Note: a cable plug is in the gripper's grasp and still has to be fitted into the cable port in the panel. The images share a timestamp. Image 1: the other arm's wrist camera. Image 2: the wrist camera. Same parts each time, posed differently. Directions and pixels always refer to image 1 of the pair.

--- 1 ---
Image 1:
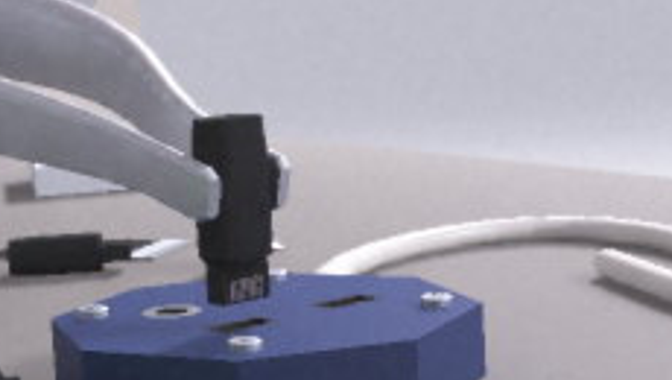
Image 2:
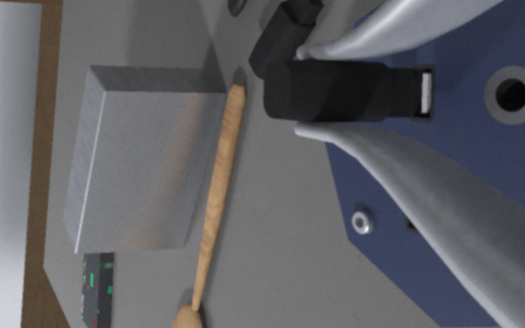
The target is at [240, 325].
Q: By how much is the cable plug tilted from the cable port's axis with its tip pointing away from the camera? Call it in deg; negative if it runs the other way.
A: 0

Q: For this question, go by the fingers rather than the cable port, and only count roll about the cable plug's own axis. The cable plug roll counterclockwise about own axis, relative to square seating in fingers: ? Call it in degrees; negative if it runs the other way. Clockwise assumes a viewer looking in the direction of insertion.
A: 0

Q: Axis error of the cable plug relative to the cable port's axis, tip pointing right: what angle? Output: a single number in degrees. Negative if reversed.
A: 0

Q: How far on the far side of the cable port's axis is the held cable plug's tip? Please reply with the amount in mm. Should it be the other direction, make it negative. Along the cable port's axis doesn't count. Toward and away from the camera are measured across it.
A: 0.0
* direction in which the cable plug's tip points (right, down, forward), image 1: [0.08, 0.99, 0.13]

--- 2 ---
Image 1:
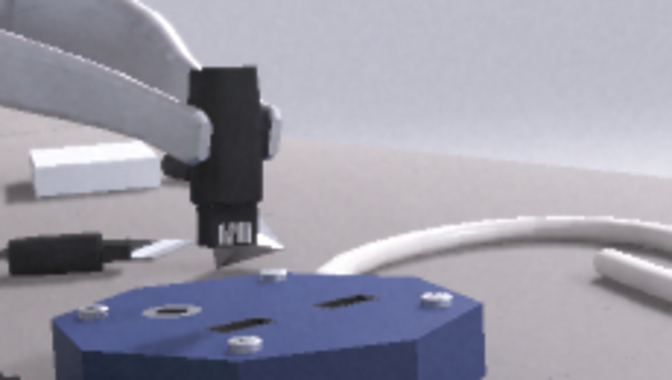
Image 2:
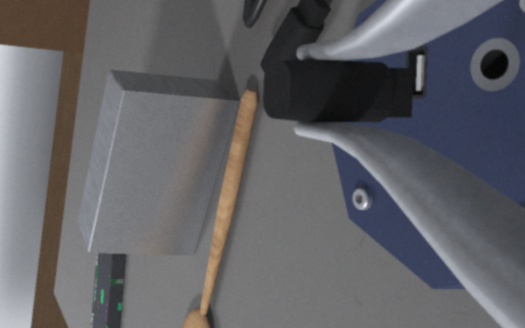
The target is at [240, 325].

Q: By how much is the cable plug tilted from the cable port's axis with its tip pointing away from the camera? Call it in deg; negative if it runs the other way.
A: -4

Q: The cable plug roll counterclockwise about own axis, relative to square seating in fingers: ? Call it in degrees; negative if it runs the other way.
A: 0

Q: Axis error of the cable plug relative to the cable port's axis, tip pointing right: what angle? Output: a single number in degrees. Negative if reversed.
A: -2

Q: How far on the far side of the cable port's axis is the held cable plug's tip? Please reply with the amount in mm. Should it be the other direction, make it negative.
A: 11.7
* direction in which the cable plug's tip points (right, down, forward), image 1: [0.04, 1.00, 0.07]

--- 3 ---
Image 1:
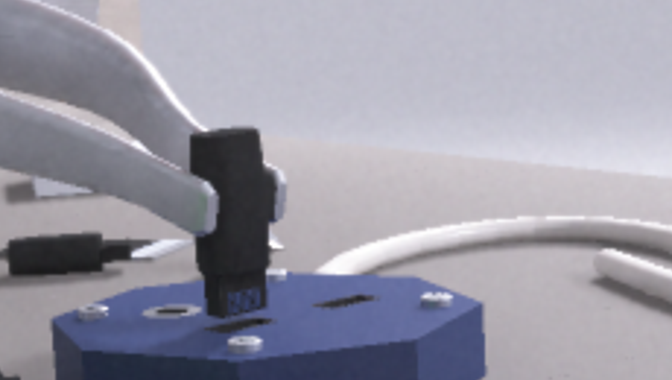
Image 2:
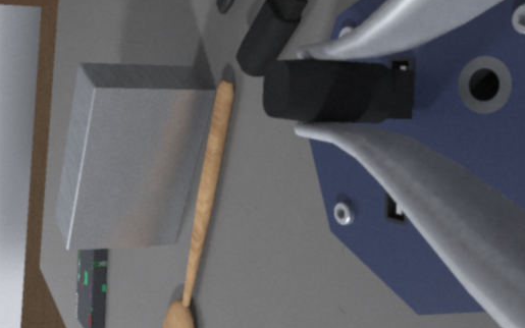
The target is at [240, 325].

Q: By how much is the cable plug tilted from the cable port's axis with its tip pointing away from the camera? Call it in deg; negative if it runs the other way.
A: 1

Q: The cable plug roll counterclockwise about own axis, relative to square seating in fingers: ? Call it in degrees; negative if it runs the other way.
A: 0

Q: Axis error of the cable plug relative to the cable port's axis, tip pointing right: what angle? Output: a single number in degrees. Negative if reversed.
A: 0

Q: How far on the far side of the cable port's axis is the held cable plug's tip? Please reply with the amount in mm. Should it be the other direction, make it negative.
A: 3.9
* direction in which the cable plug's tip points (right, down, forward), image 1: [0.09, 0.98, 0.15]

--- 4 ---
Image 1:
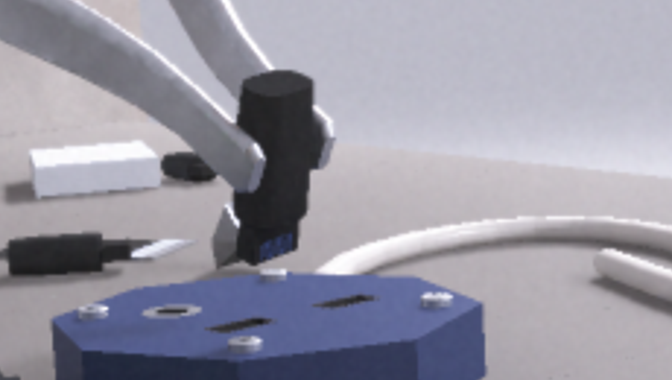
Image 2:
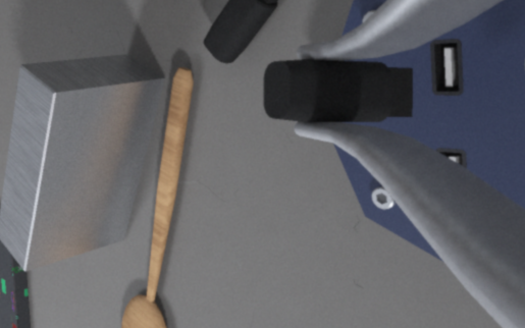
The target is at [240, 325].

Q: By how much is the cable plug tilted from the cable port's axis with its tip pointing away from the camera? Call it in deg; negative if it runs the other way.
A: 19

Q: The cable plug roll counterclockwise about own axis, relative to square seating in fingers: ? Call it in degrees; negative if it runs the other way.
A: 2

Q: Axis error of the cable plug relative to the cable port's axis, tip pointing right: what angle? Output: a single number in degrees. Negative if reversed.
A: -6
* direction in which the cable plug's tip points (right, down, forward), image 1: [0.00, 0.89, 0.46]
